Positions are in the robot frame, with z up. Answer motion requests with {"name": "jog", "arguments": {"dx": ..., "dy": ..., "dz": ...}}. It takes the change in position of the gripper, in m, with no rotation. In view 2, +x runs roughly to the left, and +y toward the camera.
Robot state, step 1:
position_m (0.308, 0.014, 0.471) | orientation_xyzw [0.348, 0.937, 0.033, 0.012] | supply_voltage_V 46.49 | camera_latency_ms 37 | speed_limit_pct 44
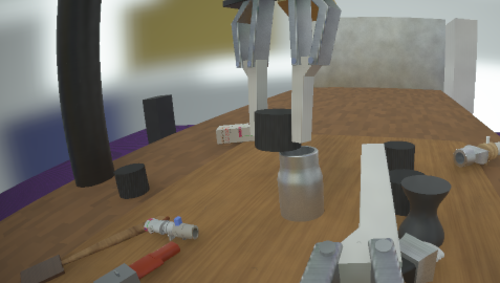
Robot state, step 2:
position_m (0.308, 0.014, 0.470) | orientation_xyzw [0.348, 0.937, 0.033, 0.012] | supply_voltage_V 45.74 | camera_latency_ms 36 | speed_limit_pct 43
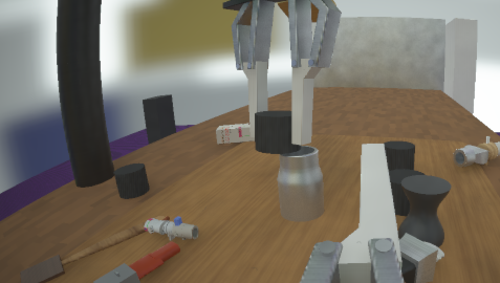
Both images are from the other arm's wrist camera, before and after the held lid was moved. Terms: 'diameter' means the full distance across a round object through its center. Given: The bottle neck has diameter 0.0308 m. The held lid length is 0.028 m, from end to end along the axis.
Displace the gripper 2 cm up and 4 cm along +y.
{"name": "jog", "arguments": {"dx": 0.000, "dy": 0.040, "dz": 0.020}}
